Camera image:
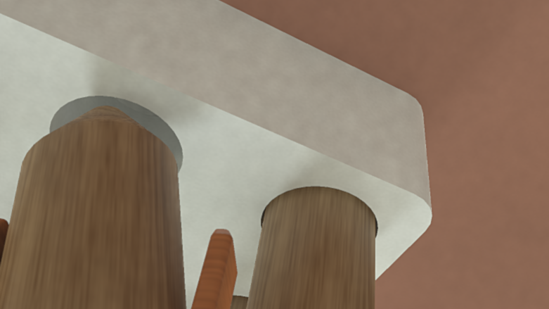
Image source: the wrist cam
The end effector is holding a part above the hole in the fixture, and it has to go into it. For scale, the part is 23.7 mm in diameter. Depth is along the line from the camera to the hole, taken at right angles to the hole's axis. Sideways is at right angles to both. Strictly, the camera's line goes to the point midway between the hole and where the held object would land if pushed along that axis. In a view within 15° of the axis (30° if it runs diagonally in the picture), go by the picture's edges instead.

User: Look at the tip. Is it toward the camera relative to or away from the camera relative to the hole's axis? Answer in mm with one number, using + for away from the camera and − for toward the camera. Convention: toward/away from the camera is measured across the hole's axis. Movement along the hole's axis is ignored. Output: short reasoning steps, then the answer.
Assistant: Tip at [106, 120], hole at [117, 147]
Gap along the axis ≈ 1.1 mm
Pushed straight in, it lands at [108, 116]
Its miss has a component of 24.4 px toward the camera
Scale that way ≈ 3.8 px/mm
Offset = 24.4 / 3.8 = 6.4 mm
So: -6.4
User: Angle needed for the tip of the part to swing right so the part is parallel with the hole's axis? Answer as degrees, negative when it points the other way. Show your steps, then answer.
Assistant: Tip at [106, 120]
30 mm back along its center line: [97, 254]
If it were straight, that would be at [32, 257]
The difference has a component of 56.9 px right
At about 7.4 px/mm, that's 56.9 / 7.4 = 7.7 mm
Its rear end leans asin(7.7 / 30) = 15° that way, so its tip points left
So: +15
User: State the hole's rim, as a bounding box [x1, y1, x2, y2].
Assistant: [49, 96, 182, 192]
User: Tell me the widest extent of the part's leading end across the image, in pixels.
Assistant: 42 px
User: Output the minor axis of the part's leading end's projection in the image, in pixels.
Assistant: 30 px
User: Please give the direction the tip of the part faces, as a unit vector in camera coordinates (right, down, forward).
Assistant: [-0.27, -0.62, 0.74]
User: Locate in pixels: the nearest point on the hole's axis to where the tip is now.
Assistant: [115, 151]
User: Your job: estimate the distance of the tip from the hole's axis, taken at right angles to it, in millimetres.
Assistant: 7.5 mm
